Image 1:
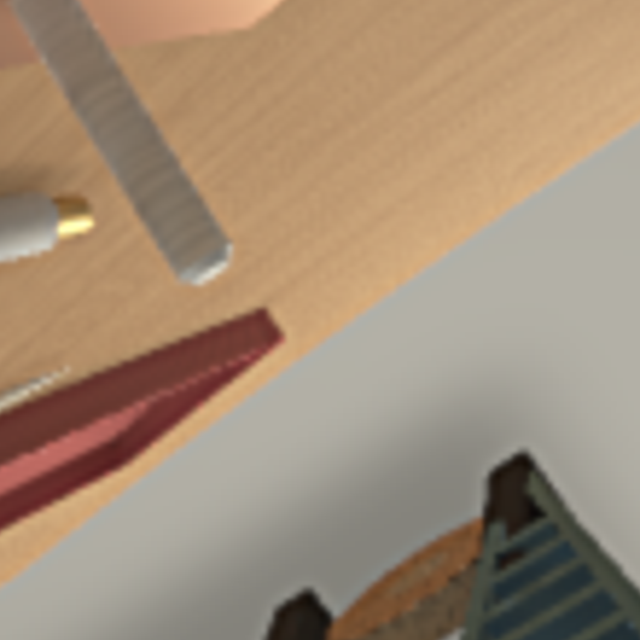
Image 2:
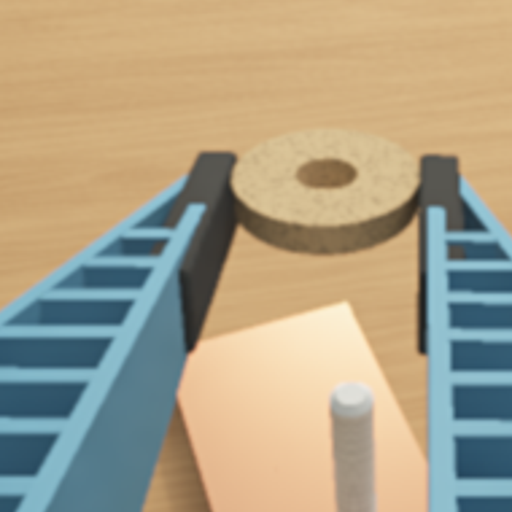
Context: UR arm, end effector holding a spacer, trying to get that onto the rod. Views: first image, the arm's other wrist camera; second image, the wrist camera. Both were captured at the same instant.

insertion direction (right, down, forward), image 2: [-0.03, 0.79, 0.62]
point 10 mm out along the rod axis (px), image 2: [349, 351]
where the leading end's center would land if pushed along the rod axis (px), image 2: [338, 407]

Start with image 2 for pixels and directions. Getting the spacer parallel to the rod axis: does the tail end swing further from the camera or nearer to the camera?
nearer

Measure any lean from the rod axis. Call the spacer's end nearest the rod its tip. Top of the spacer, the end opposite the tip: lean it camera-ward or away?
Camera-ward
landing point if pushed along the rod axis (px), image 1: [214, 264]
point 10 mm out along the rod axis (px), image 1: [256, 343]
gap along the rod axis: 42.5 mm

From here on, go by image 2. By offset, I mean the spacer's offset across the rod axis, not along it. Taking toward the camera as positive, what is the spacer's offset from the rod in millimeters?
2.7 mm

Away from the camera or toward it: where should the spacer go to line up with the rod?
Away from it
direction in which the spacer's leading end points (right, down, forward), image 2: [-0.04, 0.85, 0.52]
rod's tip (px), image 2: [351, 393]
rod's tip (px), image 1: [211, 272]
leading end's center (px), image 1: [416, 575]
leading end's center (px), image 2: [327, 204]
